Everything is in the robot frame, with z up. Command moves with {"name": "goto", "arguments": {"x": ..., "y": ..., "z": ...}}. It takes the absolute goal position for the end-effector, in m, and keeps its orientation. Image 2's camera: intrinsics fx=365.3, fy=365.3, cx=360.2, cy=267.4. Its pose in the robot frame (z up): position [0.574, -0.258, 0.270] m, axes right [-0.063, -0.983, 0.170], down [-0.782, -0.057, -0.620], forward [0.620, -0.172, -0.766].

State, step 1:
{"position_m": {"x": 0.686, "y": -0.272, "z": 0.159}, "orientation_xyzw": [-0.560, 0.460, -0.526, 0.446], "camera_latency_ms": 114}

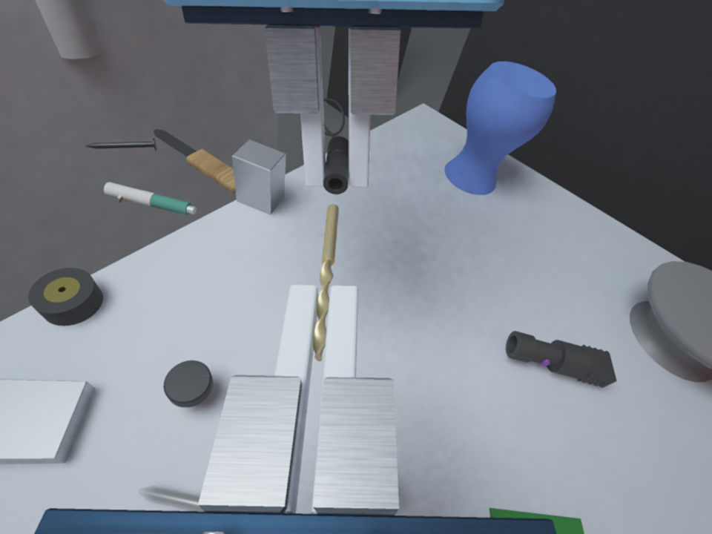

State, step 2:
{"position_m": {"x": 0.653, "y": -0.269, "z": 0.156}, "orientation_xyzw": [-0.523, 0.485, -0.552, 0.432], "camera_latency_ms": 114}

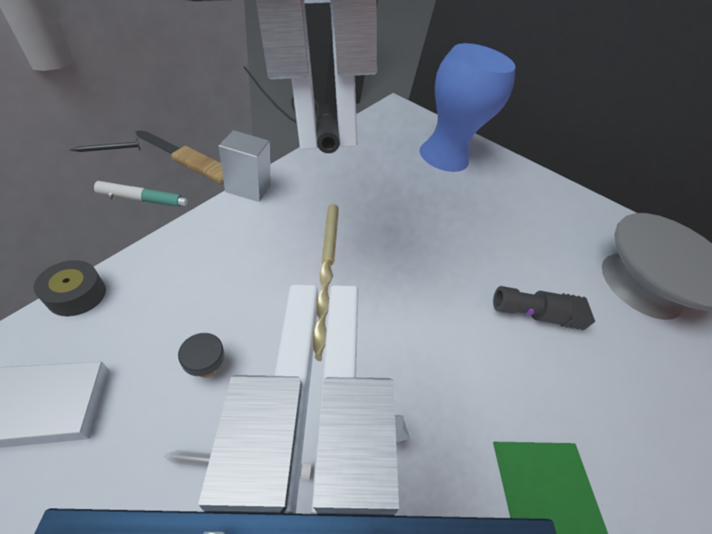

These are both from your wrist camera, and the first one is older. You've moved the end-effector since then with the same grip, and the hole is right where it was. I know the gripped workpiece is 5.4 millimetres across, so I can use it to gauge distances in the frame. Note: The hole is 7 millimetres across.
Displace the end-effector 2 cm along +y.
{"name": "goto", "arguments": {"x": 0.653, "y": -0.249, "z": 0.156}}
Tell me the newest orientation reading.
[-0.523, 0.485, -0.552, 0.432]
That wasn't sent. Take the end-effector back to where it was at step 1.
{"name": "goto", "arguments": {"x": 0.686, "y": -0.272, "z": 0.159}}
